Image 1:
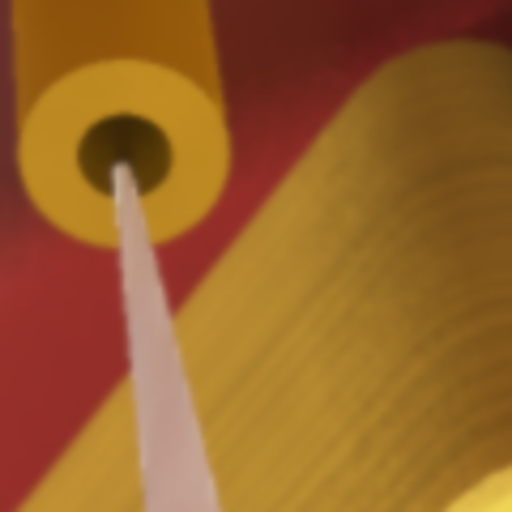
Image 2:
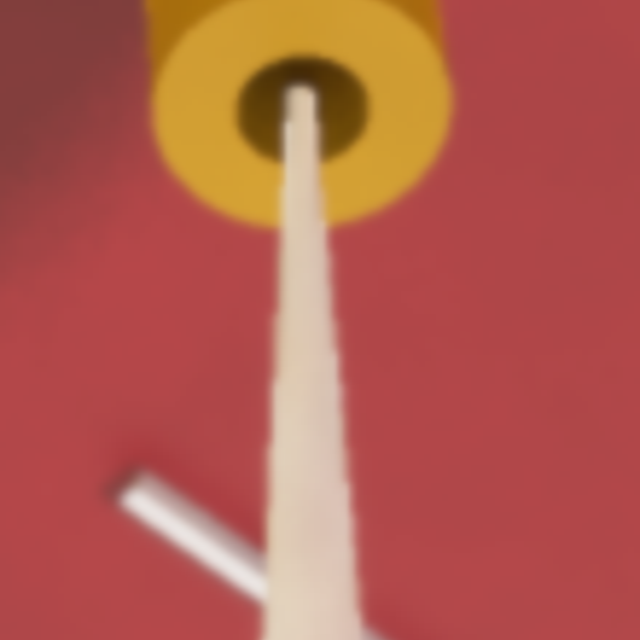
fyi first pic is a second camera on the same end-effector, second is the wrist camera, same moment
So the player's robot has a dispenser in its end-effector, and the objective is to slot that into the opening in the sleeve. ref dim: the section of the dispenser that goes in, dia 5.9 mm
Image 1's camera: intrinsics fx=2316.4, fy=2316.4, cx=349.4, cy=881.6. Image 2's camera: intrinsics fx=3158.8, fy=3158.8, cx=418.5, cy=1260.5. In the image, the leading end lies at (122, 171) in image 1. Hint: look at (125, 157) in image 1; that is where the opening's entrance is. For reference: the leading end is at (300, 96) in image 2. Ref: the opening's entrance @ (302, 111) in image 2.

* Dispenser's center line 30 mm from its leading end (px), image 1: (174, 464)
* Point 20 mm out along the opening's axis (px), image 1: (142, 337)
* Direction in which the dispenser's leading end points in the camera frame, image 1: [-0.16, -0.76, 0.63]
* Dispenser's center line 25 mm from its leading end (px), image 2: (309, 499)
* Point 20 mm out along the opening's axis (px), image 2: (333, 427)
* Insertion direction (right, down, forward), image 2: [-0.08, -0.86, 0.50]
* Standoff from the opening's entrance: 0 mm
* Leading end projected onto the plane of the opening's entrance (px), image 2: (300, 93)
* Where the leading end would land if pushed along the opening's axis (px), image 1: (122, 170)

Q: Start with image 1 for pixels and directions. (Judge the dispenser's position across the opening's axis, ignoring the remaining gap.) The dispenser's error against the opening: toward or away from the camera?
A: Away

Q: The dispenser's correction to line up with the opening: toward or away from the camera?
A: Toward

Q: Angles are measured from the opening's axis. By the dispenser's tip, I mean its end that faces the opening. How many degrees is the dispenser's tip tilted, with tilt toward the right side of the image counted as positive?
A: -3°

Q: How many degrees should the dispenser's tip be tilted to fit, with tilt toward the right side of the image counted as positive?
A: 3°

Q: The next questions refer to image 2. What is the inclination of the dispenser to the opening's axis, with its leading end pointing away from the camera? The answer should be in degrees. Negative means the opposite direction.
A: 0

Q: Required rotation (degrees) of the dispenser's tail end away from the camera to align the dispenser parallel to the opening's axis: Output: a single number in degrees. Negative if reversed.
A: 0
